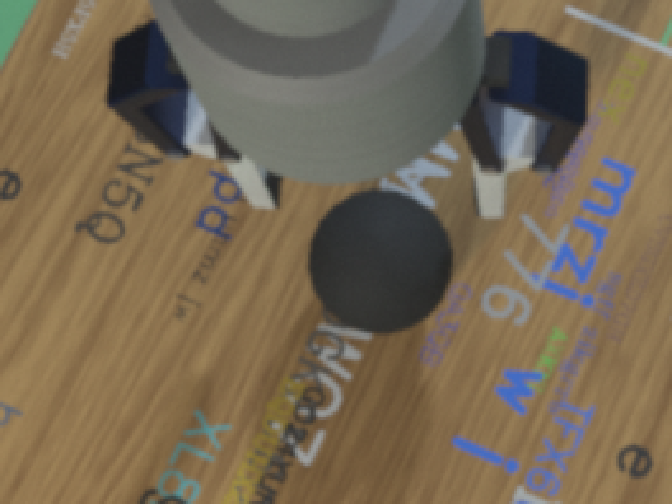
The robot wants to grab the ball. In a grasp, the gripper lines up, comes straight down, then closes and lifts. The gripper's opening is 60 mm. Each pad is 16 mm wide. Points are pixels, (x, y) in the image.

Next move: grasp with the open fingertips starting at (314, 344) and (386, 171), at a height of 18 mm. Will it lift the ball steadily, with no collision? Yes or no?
Yes
